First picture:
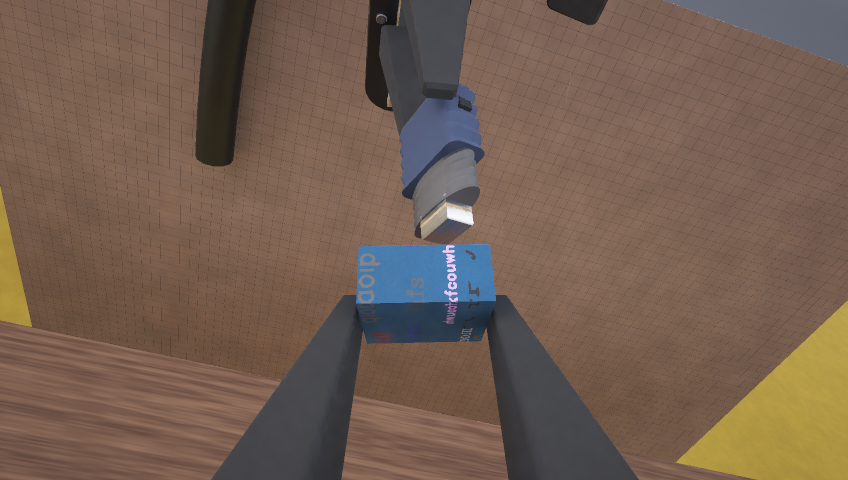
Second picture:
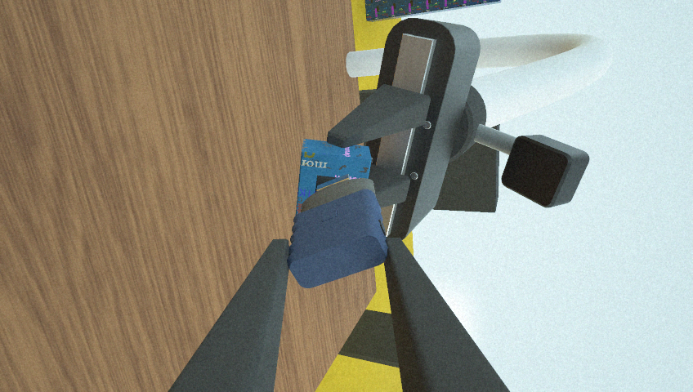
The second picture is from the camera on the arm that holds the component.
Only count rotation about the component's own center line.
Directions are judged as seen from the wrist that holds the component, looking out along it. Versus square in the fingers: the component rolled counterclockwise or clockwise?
counterclockwise

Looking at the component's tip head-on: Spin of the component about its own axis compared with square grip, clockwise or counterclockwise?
clockwise

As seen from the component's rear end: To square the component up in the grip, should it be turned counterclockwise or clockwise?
clockwise
